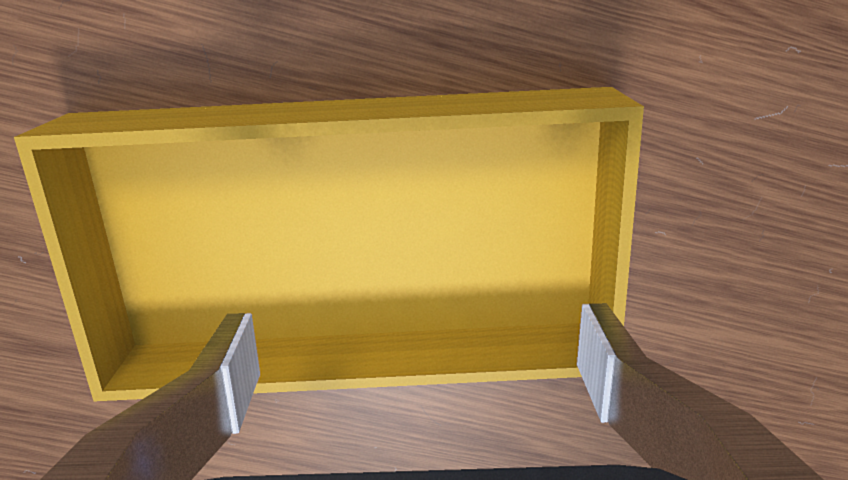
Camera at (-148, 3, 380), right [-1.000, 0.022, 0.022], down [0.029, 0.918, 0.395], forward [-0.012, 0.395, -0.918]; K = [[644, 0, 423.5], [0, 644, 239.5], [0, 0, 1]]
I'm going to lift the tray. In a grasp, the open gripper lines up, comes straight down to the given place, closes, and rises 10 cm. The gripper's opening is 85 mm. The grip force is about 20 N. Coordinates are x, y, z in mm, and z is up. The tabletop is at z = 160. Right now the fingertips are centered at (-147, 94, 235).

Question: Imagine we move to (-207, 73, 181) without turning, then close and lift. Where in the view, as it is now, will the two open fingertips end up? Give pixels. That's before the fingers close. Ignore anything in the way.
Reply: (465, 196) and (723, 190)

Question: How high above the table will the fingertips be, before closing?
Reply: 21 mm

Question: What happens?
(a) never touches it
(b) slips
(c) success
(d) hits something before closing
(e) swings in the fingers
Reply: c

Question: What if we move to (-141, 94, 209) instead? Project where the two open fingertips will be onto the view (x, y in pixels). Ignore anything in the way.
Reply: (255, 297) and (539, 290)

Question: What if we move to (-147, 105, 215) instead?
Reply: (275, 341) and (560, 333)

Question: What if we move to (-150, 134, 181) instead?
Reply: (311, 359) and (544, 352)

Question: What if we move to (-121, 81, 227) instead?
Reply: (155, 291) and (476, 283)

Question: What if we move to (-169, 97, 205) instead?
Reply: (349, 297) and (625, 289)

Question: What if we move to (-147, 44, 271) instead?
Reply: (178, 217) and (647, 205)

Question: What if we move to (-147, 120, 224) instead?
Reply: (275, 400) and (563, 392)

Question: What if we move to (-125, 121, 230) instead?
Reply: (195, 418) and (492, 410)
